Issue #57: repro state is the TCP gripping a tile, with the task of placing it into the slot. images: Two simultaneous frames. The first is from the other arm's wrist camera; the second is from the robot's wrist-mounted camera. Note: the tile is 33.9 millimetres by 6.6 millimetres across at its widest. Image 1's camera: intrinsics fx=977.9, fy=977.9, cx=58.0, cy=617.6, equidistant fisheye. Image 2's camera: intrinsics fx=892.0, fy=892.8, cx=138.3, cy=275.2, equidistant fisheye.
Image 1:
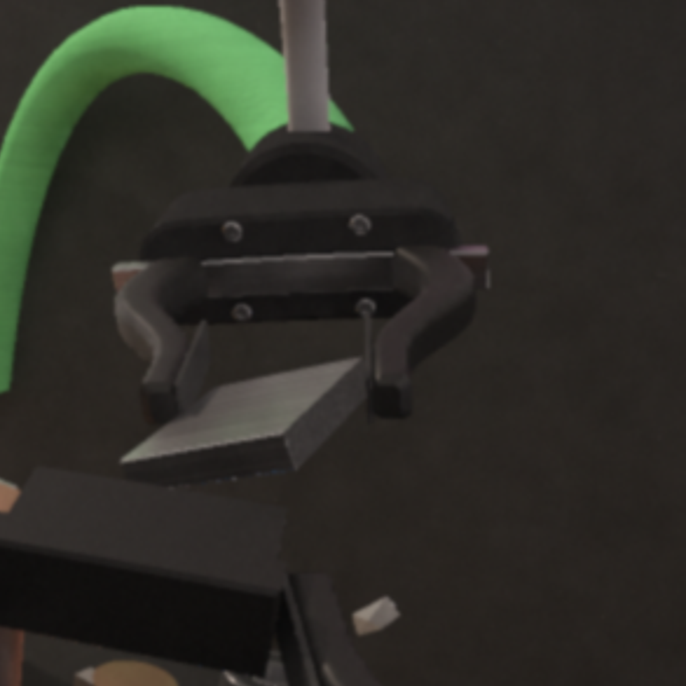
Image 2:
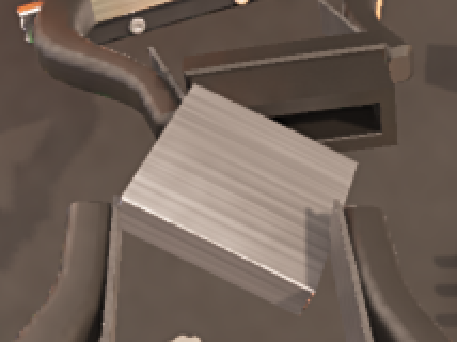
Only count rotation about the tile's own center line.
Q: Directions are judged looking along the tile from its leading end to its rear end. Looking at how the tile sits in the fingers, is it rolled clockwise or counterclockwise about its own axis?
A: counterclockwise

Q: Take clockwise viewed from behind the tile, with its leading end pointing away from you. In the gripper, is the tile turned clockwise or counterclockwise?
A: clockwise
